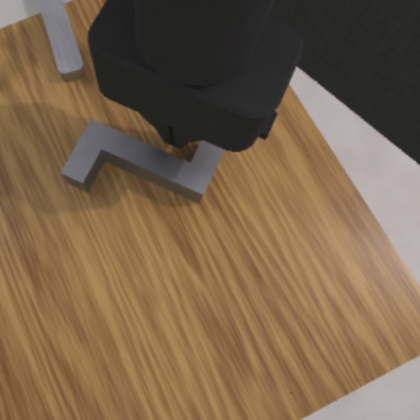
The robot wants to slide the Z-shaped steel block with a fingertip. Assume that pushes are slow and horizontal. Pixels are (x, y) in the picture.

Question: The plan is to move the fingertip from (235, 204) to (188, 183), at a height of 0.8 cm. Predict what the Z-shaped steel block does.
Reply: It slides along with almost no turn.
